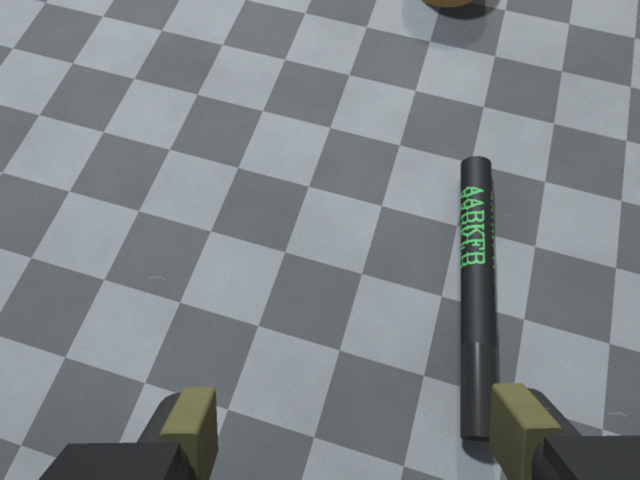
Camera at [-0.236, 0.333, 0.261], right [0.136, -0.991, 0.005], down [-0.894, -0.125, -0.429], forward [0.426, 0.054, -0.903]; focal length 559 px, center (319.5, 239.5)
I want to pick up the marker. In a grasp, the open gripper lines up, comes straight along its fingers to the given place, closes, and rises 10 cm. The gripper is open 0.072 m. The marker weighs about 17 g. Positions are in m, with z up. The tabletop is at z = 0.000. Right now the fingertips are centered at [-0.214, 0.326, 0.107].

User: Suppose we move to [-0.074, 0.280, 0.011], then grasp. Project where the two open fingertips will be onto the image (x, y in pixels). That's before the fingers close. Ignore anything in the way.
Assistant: [390, 180] and [527, 179]

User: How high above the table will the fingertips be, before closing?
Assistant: 0.011 m

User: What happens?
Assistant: It's held firmly, and lifts cleanly.

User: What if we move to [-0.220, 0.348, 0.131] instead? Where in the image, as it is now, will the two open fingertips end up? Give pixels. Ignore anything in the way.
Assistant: [96, 419] and [419, 414]

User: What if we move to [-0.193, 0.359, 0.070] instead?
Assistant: [153, 356] and [363, 353]

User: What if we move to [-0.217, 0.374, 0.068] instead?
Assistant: [89, 424] and [308, 421]

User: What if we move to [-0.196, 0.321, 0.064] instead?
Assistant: [261, 386] and [468, 383]
